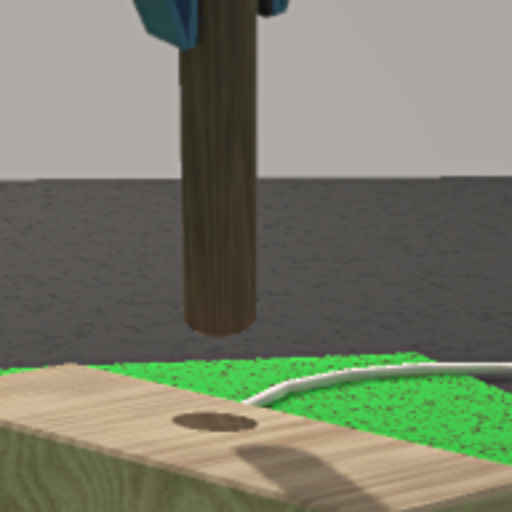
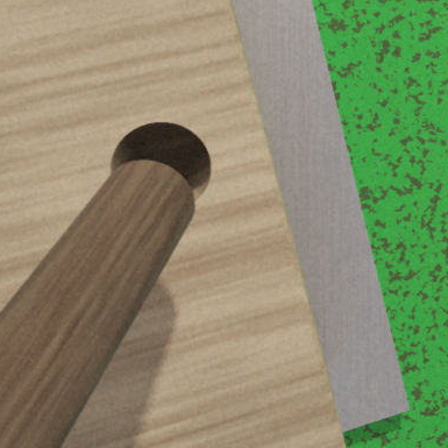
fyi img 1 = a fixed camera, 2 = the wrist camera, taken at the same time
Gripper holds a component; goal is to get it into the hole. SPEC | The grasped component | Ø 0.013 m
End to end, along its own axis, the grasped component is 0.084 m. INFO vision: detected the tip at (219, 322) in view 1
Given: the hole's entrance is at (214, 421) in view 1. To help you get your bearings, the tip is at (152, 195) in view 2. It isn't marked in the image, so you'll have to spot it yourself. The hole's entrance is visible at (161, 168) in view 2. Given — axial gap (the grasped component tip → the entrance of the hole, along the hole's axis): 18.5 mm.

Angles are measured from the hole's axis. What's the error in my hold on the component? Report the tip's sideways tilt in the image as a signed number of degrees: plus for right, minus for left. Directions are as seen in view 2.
15°
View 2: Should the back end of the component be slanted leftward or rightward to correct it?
It should be slanted rightward.
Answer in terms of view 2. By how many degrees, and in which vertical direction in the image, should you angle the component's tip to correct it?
13° down
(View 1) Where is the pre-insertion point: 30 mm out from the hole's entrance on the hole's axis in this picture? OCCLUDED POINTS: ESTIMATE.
(226, 260)
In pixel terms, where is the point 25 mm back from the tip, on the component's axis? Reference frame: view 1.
(218, 199)
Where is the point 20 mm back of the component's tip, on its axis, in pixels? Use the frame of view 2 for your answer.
(100, 273)
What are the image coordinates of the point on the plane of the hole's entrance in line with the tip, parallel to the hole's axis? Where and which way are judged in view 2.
(161, 165)
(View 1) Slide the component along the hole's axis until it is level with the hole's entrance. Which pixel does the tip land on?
(213, 421)
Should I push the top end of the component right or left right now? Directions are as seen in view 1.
Right
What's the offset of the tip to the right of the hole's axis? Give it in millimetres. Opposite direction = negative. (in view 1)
-0.3
